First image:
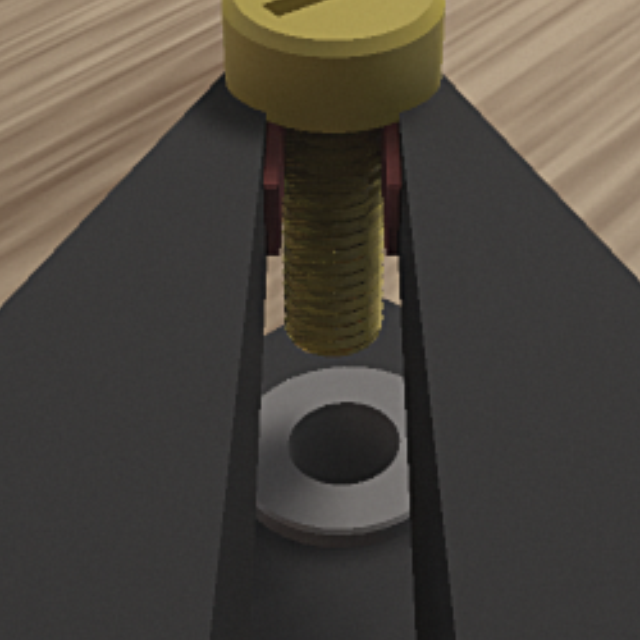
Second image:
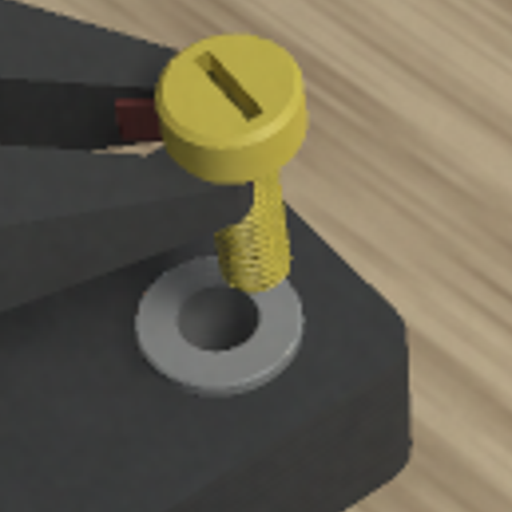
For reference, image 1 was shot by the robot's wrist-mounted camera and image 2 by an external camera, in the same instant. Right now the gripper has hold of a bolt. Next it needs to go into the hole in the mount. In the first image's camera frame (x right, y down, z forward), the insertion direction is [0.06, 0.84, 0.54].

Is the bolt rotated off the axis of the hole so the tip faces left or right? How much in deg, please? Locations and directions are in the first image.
3 deg left

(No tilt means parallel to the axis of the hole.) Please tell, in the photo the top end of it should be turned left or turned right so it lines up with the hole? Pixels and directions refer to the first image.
left

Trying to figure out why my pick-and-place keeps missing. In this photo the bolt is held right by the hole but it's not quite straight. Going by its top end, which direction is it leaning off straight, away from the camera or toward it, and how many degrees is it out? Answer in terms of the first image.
Toward the camera, 2°

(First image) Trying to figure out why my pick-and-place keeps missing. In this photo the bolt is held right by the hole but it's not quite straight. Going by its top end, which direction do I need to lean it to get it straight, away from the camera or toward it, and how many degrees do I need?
Away from the camera, 2°

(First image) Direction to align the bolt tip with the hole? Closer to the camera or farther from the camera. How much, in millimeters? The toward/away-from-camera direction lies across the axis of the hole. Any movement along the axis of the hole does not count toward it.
5.6 mm closer

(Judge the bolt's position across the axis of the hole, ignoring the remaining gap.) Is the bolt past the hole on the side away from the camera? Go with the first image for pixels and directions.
Yes

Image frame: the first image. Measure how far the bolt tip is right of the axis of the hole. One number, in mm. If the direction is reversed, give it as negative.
-0.2

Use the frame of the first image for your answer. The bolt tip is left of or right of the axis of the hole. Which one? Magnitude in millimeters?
0.2 mm left
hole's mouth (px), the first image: (343, 442)
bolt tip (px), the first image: (333, 325)
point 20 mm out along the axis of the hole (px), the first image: (332, 289)
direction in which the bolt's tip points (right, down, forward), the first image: [0.00, 0.82, 0.57]
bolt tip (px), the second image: (255, 264)
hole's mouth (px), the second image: (218, 318)
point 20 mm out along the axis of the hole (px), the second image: (209, 223)
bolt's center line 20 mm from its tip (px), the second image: (241, 173)
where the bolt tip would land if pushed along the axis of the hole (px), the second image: (259, 315)
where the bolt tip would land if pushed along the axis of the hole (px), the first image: (339, 403)
